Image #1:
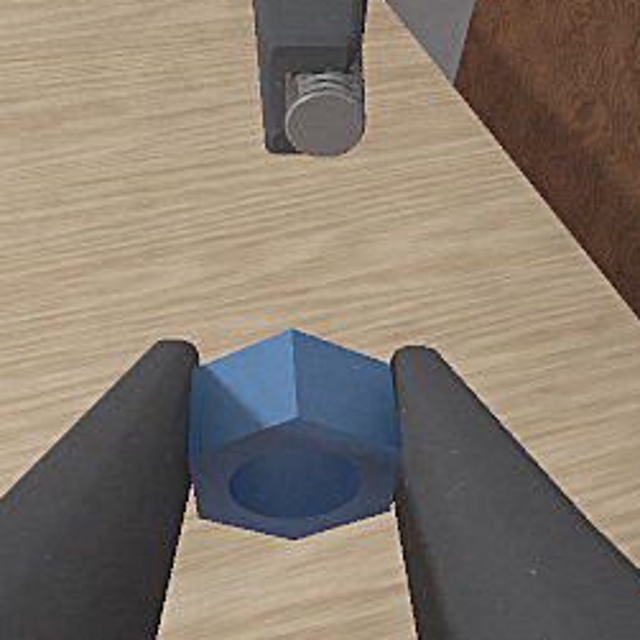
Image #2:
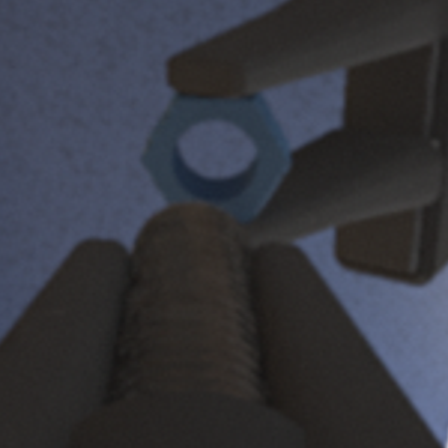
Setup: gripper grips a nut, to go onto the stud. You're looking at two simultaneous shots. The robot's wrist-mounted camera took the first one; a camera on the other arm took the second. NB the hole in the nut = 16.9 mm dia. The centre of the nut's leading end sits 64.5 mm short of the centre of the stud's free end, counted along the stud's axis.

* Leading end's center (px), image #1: (290, 399)
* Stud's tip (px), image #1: (325, 127)
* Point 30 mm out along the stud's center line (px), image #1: (325, 240)
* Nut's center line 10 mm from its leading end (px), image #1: (293, 461)
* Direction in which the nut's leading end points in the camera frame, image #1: [-0.04, -0.76, 0.65]
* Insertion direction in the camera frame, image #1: [0.03, -0.80, 0.60]
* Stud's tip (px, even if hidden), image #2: (191, 257)
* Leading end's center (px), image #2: (214, 162)
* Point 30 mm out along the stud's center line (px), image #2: (192, 188)
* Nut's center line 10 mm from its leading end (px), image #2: (217, 146)
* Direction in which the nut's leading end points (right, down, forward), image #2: [-0.10, 0.41, -0.91]
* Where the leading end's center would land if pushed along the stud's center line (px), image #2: (223, 294)
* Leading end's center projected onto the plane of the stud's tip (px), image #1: (298, 108)
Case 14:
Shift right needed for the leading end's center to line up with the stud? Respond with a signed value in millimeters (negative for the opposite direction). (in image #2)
-4
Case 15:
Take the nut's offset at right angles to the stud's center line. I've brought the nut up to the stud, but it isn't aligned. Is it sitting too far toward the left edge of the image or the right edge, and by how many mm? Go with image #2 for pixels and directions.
The right edge, 4 mm
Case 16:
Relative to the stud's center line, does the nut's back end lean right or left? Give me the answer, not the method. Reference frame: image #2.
Right
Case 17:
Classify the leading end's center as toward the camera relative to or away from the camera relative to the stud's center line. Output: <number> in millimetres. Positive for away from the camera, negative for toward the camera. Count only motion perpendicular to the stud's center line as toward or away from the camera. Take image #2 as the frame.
5
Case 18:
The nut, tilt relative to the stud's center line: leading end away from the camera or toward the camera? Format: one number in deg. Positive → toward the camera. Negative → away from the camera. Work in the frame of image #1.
-4
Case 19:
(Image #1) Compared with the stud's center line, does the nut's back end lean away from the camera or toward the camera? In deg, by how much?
Toward, 4°
